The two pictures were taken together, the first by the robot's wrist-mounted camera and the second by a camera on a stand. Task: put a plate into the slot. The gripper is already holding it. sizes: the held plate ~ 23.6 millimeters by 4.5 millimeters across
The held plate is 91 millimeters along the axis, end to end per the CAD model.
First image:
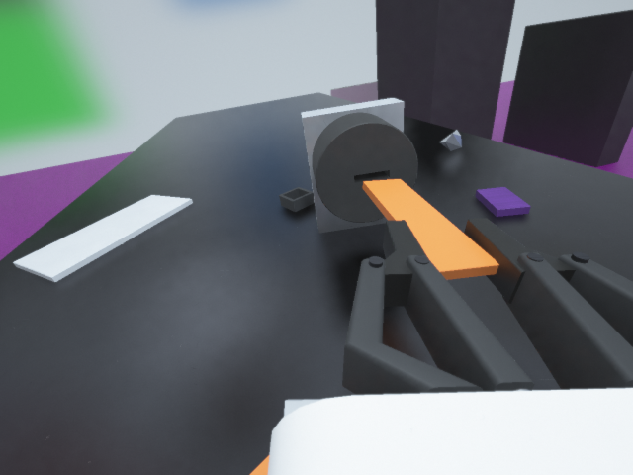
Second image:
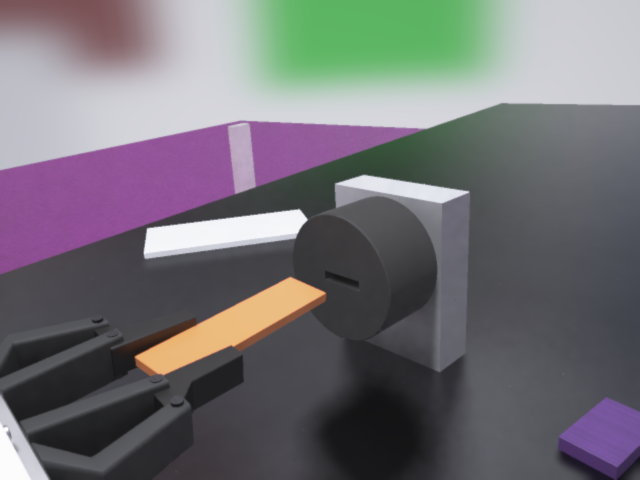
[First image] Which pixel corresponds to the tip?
x=381, y=183
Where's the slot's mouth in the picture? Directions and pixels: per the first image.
x=371, y=176
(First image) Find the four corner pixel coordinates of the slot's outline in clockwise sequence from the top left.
x=354, y=175, x=389, y=170, x=389, y=177, x=354, y=183
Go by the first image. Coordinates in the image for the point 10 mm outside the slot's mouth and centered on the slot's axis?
x=375, y=181
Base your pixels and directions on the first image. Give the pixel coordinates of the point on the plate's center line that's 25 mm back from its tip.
x=397, y=199
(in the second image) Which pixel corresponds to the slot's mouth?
x=341, y=280
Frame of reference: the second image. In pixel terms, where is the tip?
x=307, y=288
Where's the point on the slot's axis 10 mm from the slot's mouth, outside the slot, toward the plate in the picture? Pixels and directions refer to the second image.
x=328, y=286
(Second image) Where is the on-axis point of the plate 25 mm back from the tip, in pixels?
x=272, y=308
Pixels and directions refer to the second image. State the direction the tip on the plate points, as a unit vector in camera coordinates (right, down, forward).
[0.65, -0.30, 0.70]
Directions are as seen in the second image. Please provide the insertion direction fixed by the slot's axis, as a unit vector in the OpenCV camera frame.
[0.71, -0.27, 0.65]
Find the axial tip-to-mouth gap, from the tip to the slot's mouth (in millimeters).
24.5
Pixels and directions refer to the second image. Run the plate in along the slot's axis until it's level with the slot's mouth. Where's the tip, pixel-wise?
x=341, y=273
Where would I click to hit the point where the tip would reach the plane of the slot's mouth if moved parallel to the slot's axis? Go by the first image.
x=371, y=171
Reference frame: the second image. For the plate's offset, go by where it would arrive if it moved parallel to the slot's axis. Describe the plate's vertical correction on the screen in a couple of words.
Move it down
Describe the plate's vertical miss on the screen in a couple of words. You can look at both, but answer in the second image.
Too far up
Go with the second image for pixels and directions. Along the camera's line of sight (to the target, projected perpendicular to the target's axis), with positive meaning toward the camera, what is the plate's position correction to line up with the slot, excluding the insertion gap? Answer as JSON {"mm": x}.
{"mm": -2.2}
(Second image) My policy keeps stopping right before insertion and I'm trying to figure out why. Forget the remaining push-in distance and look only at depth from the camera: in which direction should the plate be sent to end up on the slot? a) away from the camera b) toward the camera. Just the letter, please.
a
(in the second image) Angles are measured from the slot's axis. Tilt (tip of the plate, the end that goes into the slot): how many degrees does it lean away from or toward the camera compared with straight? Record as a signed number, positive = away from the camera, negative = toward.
3.6°
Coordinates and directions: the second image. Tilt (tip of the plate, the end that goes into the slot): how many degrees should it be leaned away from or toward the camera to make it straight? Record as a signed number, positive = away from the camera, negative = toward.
-3.6°
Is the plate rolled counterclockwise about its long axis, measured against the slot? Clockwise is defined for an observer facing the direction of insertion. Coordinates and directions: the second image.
no
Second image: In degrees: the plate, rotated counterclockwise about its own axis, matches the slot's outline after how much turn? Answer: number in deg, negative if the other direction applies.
+7.0
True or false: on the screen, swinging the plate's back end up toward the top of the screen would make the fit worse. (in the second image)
False
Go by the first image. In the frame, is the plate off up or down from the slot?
up
